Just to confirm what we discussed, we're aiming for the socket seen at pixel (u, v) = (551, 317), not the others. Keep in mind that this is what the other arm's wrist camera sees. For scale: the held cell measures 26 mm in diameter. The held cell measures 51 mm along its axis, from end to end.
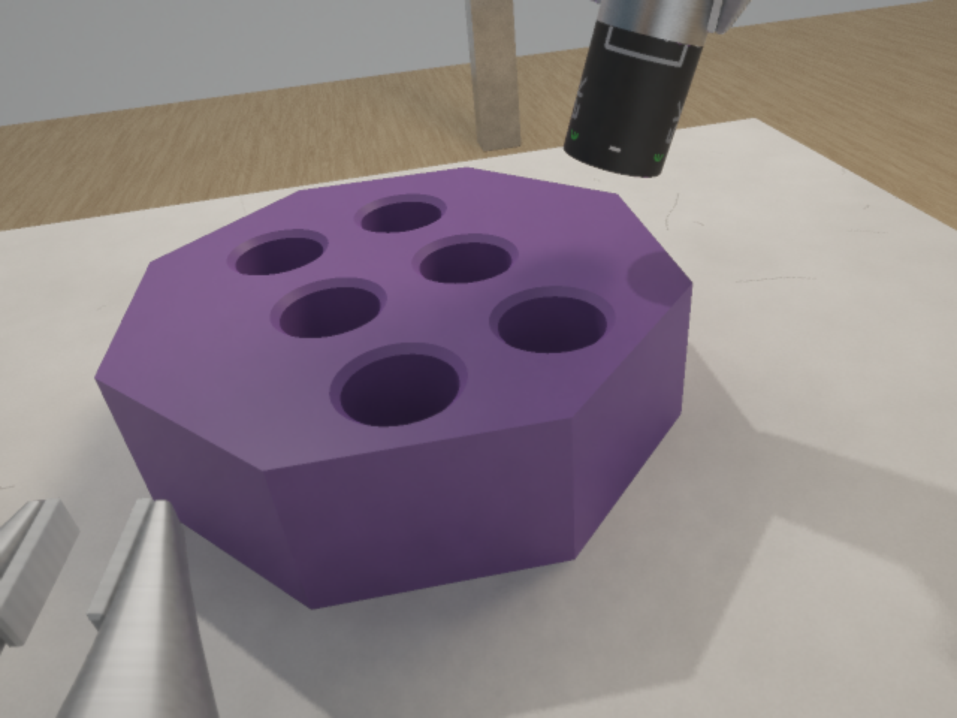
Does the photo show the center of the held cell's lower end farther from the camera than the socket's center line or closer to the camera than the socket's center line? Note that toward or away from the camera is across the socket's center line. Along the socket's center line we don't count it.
farther

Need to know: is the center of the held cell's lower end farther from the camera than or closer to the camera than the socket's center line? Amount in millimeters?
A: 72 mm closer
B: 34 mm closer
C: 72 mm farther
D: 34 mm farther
D

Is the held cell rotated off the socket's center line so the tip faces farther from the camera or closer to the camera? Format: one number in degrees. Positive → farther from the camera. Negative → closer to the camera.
-7

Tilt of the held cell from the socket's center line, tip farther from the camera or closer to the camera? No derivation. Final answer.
closer
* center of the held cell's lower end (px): [611, 161]
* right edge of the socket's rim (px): [607, 316]
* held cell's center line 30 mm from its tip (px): [648, 37]
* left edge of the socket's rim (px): [497, 317]
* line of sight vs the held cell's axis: 78°
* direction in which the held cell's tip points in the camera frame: [-0.21, 0.85, 0.48]
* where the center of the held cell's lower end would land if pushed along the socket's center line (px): [609, 250]
